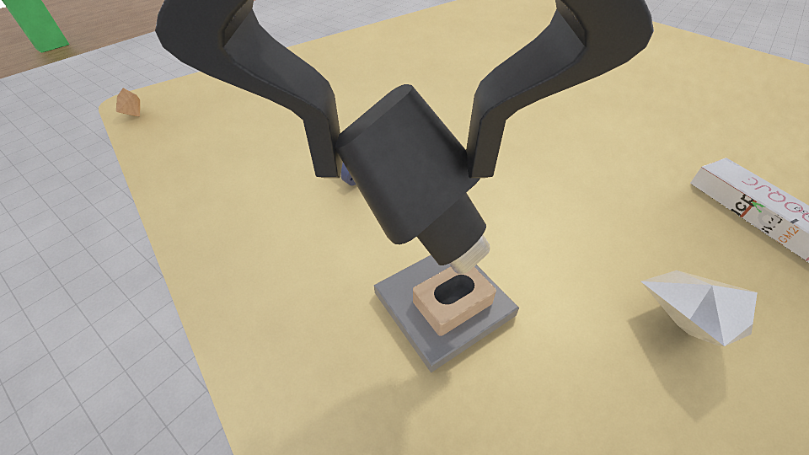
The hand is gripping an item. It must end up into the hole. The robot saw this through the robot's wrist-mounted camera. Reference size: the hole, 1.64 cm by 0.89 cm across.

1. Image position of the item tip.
(472, 258)
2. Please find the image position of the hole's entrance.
(454, 289)
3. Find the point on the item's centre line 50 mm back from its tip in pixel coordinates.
(386, 135)
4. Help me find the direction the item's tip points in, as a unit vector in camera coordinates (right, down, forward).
[0.53, 0.66, 0.53]
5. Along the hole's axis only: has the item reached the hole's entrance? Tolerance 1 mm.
no
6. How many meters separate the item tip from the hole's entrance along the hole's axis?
0.0202 m
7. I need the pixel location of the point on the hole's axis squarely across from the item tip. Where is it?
(459, 253)
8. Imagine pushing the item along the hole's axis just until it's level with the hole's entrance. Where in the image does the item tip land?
(465, 293)
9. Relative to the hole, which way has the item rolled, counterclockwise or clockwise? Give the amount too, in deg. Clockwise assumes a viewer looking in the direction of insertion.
clockwise, 3 degrees
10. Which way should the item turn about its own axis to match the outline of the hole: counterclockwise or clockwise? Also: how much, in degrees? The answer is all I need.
counterclockwise, 3 degrees
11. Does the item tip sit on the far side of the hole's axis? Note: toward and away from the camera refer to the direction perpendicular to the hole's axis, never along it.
no
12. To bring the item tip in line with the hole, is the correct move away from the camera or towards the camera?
away
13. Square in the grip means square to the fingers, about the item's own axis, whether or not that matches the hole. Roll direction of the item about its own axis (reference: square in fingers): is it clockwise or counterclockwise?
counterclockwise
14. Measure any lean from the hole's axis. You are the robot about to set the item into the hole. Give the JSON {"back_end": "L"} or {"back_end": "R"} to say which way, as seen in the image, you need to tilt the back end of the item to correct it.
{"back_end": "R"}
